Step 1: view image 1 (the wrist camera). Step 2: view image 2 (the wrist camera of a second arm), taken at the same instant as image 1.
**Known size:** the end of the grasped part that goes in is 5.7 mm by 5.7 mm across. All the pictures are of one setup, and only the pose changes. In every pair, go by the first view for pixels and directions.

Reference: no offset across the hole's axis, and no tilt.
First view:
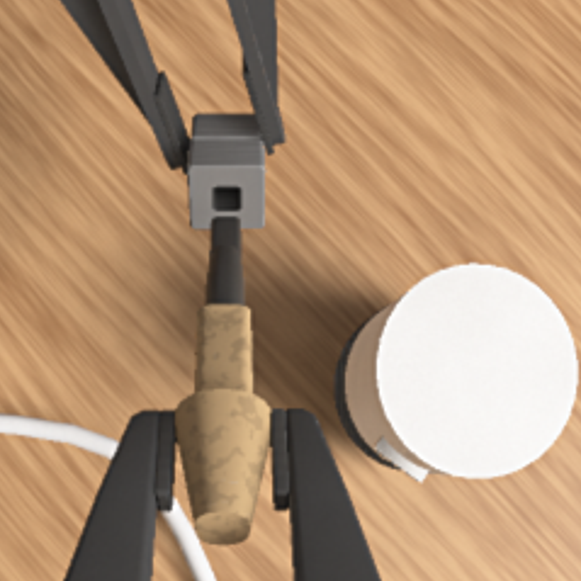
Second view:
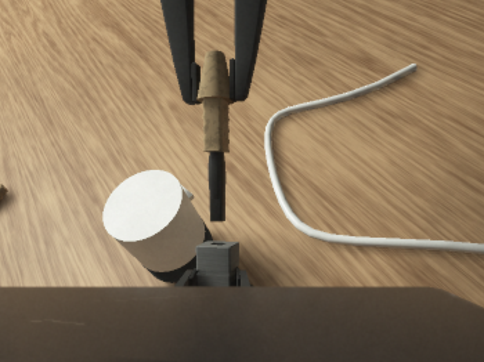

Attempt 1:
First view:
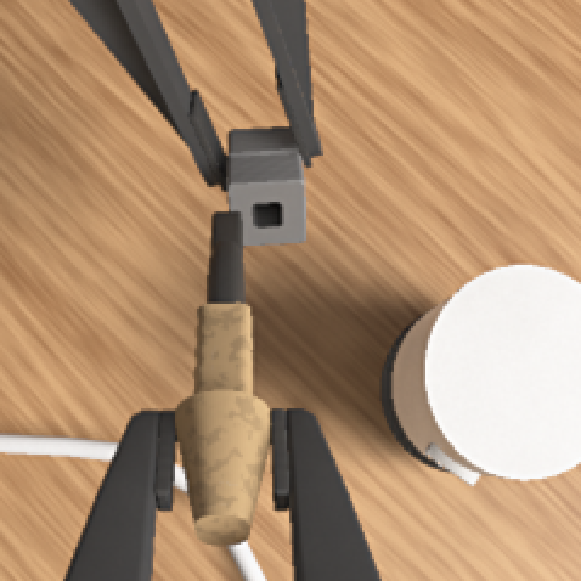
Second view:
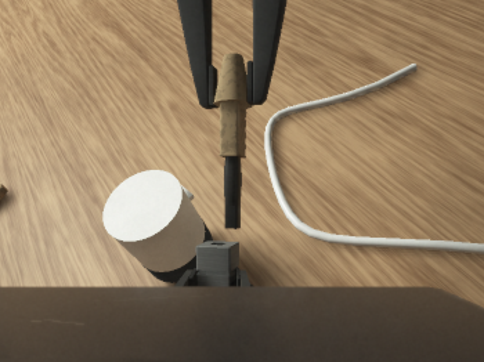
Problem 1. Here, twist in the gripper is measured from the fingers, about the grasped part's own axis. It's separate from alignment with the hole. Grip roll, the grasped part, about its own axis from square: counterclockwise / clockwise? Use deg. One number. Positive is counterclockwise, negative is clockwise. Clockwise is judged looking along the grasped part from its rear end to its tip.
2.2
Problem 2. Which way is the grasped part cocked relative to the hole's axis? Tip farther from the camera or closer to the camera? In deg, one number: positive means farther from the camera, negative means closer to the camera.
-1.6
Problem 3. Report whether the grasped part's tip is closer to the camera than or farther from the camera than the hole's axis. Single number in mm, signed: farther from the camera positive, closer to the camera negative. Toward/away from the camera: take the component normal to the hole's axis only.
-3.7
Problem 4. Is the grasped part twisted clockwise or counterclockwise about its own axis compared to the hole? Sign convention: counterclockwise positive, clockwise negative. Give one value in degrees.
-1.5
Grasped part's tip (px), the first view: (227, 222)
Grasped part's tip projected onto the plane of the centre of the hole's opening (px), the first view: (227, 200)

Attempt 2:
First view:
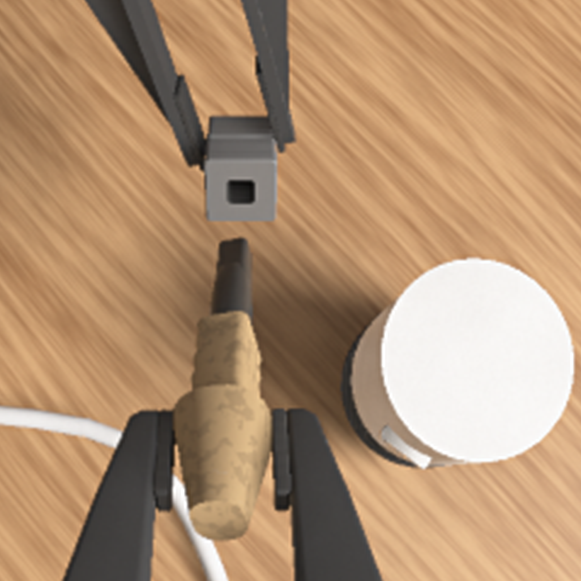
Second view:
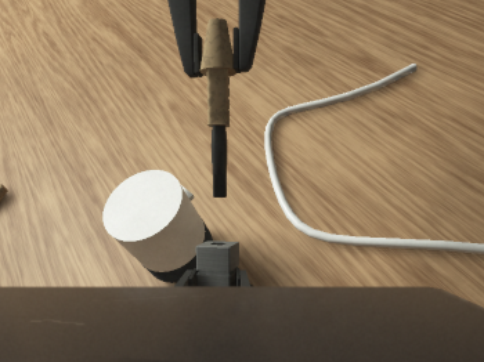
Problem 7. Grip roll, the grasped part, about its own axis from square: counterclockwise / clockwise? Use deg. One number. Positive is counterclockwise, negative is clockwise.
13.1
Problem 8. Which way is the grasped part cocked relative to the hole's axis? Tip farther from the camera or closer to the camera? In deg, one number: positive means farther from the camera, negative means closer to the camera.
3.4
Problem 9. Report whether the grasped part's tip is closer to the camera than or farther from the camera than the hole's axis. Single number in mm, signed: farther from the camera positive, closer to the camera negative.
1.1
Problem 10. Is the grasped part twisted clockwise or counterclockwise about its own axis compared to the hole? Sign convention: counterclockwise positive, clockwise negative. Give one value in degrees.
13.2
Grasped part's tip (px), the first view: (235, 250)
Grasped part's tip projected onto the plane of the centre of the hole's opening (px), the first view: (236, 196)

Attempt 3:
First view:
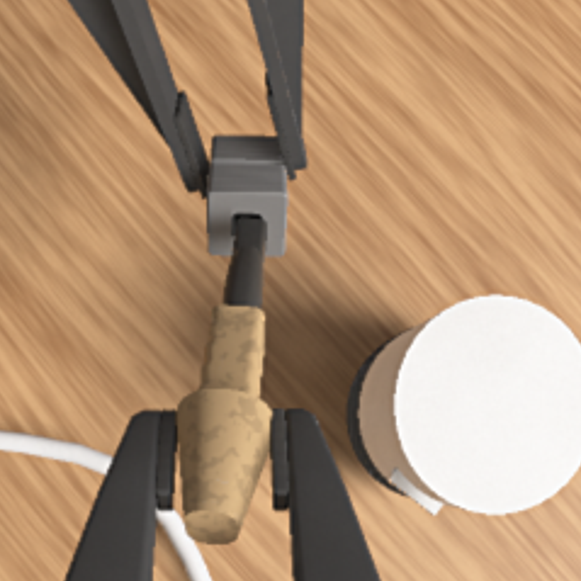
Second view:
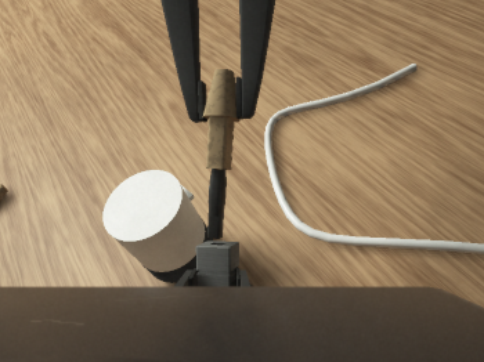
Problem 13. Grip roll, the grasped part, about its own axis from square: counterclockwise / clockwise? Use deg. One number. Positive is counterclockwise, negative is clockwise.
0.0
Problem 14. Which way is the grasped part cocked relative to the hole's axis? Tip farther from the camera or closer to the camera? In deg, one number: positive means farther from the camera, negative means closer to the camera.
0.2
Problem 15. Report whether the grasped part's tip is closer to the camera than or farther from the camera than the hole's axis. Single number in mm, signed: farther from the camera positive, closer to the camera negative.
-1.2
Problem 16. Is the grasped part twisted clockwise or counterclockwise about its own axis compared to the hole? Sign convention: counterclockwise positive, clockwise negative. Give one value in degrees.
1.0
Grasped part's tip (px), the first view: (252, 229)
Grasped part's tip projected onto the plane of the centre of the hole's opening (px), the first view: (252, 221)

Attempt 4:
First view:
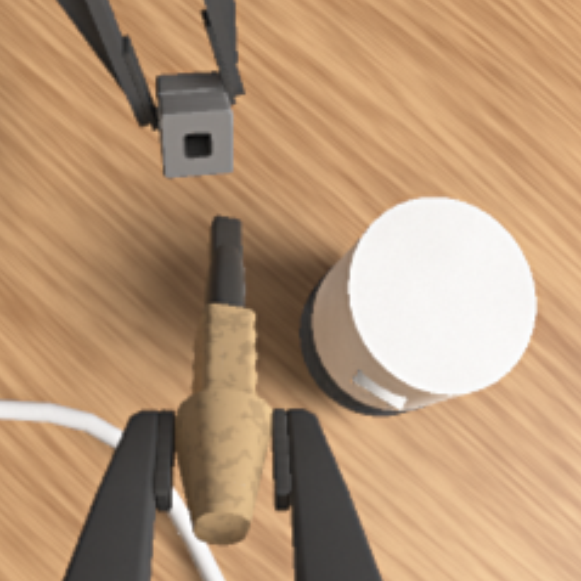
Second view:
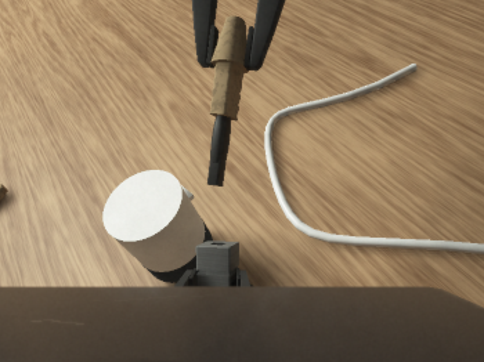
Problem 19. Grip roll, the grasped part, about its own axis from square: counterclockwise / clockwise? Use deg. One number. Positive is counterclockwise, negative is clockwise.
-12.9
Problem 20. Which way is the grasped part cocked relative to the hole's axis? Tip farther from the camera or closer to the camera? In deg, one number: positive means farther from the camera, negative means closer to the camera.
-1.1
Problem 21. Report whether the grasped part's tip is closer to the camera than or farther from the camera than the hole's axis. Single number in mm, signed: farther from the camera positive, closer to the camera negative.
5.5
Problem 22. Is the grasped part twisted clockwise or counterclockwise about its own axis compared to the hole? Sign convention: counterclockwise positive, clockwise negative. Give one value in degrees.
-12.9
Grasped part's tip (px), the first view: (225, 228)
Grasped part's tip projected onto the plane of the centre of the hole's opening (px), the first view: (211, 165)

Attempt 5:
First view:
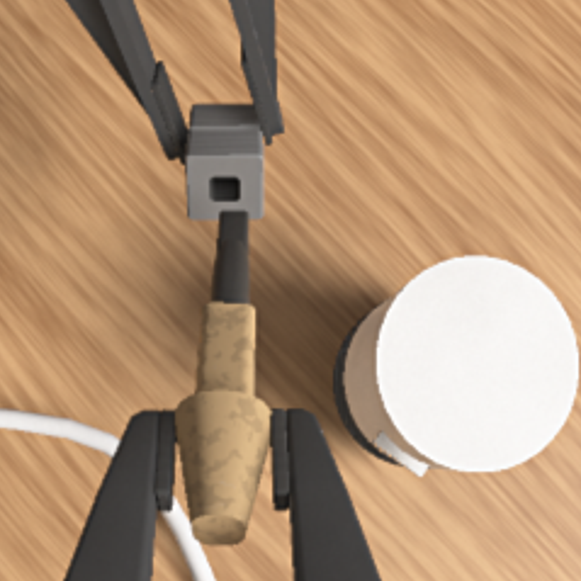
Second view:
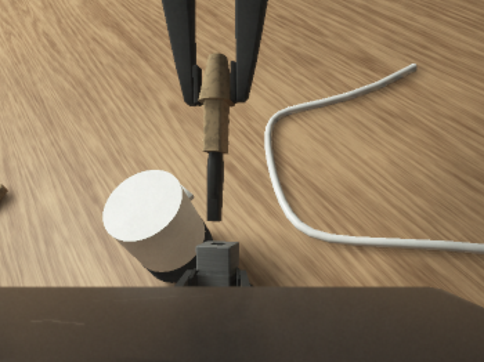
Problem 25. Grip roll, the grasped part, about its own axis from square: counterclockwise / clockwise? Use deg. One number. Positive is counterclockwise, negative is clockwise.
0.0
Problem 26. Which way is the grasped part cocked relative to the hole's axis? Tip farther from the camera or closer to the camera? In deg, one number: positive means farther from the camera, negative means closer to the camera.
-1.9
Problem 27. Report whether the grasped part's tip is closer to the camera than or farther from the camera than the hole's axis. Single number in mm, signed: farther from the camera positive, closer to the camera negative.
0.8
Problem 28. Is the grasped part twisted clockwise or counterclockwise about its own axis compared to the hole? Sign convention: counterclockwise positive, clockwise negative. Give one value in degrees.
0.1
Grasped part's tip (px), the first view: (234, 221)
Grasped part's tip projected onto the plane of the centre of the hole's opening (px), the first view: (234, 192)
